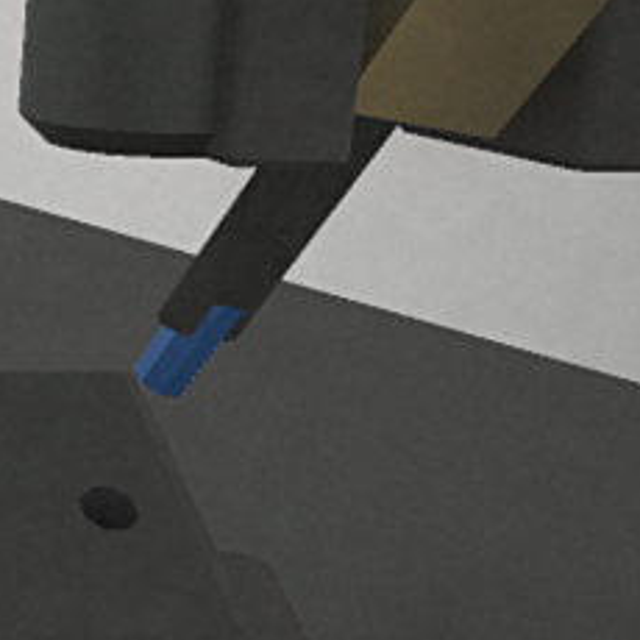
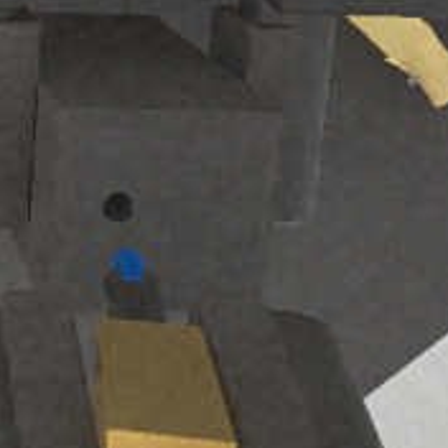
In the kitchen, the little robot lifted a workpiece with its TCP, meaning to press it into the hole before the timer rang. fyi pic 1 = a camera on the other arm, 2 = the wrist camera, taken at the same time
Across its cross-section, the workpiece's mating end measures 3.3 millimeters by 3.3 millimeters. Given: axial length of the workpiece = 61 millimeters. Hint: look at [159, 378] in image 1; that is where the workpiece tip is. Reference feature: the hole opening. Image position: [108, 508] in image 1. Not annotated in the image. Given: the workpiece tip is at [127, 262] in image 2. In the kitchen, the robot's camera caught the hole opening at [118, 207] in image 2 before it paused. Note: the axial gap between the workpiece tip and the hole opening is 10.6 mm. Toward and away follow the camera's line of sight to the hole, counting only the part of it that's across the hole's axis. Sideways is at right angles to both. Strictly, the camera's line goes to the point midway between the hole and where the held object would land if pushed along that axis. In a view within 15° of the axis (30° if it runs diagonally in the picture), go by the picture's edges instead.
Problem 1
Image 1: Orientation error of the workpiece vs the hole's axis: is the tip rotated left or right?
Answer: left
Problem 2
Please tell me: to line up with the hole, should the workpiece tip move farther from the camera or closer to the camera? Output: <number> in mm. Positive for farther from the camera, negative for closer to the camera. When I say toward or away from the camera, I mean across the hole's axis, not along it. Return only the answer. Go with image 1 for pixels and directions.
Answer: -3
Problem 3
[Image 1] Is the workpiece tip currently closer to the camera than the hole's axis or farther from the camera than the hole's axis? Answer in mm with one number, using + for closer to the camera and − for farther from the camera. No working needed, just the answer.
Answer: -3
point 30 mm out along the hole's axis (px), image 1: [229, 152]
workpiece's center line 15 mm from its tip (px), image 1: [281, 208]
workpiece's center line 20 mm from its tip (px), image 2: [142, 343]
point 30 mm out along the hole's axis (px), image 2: [205, 335]
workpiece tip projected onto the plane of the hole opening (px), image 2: [103, 223]
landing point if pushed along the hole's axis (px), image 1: [122, 485]
